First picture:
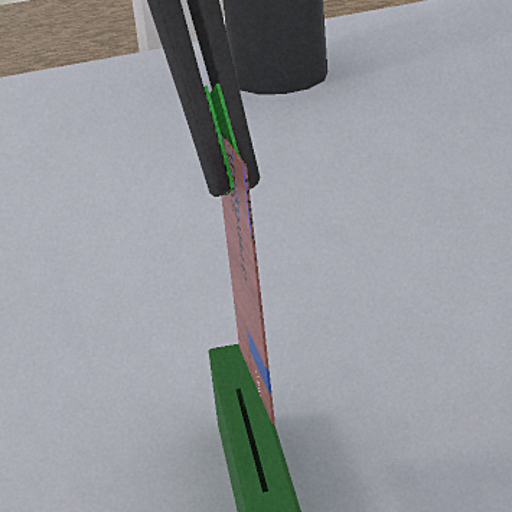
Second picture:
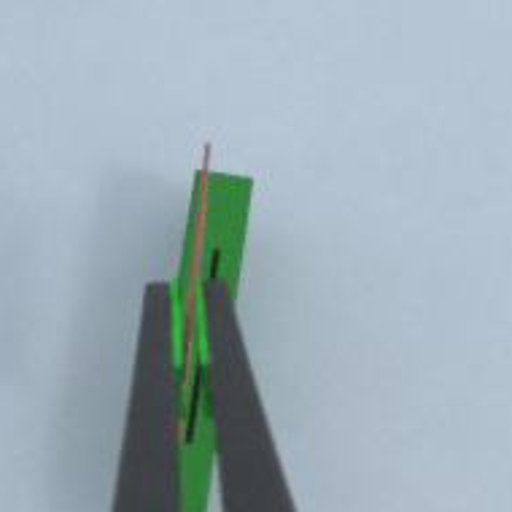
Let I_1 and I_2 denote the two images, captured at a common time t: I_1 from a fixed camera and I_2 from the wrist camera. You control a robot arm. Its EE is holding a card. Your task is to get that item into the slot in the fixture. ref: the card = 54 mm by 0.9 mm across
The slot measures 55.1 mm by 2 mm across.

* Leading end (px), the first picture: (255, 382)
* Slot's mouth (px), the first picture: (250, 436)
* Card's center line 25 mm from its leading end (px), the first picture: (248, 316)
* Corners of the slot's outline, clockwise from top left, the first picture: (235, 389), (240, 388), (268, 490), (262, 491)
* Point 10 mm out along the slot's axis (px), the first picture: (248, 413)
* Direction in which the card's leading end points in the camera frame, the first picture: [0.12, 0.95, 0.30]
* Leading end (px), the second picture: (191, 326)
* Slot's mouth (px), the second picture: (202, 344)
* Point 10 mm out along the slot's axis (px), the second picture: (204, 338)
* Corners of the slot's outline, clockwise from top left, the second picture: (213, 249), (220, 250), (192, 442), (184, 441)
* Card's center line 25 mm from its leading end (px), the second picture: (191, 320)
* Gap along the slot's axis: 22.5 mm
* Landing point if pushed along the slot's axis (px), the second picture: (189, 342)
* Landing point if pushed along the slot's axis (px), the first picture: (261, 434)

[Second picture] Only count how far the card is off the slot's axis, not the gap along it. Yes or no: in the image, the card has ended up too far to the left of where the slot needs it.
Yes

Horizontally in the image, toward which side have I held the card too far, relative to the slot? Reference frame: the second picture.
The left.

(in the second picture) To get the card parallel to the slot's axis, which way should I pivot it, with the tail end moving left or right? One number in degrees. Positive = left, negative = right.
-1

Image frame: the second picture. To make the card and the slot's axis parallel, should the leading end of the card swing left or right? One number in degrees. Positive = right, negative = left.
-1

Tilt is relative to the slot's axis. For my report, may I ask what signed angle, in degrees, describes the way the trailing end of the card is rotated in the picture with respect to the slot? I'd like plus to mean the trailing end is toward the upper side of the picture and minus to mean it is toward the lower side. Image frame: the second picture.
-7°

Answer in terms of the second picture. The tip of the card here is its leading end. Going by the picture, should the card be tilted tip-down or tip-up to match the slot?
tip-down

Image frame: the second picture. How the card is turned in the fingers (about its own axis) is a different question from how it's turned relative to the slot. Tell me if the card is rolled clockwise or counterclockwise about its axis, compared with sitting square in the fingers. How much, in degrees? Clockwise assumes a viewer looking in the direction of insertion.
10° clockwise

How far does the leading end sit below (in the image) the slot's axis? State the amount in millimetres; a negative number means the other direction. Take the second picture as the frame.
-0.5

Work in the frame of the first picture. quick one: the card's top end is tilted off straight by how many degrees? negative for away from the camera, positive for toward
-8°

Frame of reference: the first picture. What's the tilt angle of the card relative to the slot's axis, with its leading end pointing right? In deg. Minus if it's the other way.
0
